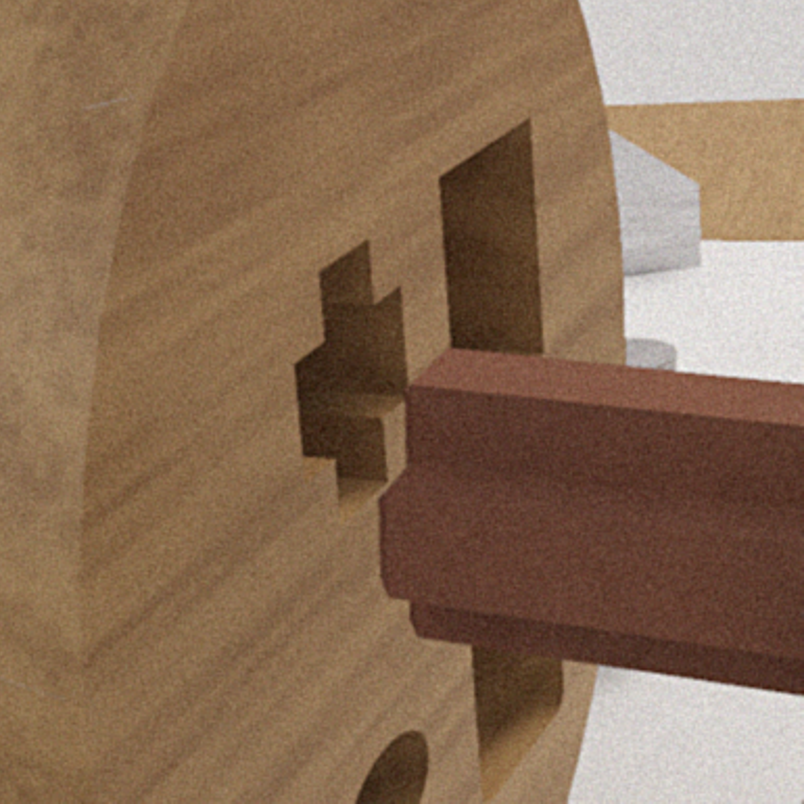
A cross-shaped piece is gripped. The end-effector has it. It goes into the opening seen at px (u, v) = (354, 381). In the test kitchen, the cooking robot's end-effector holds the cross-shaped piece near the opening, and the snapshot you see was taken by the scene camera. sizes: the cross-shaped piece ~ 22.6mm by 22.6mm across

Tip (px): [420, 491]
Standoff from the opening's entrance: 16 mm
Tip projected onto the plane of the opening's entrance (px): [254, 476]

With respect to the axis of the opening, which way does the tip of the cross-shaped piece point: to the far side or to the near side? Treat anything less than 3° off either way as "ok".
Near side

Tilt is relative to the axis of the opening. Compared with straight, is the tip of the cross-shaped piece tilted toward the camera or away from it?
The tip is tilted 4° toward the camera.

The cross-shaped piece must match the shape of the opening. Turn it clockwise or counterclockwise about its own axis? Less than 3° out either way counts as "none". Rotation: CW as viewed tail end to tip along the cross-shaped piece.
none

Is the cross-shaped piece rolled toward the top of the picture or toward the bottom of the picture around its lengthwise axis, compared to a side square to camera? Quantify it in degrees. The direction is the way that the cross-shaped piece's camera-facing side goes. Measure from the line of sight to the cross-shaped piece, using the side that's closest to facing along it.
Down, 24°

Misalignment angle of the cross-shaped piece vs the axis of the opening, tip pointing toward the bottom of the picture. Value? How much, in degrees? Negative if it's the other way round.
-2

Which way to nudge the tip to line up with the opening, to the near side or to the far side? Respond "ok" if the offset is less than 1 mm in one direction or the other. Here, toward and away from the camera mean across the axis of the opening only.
Far side

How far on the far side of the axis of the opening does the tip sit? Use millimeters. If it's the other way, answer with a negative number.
-20
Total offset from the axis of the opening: 22 mm
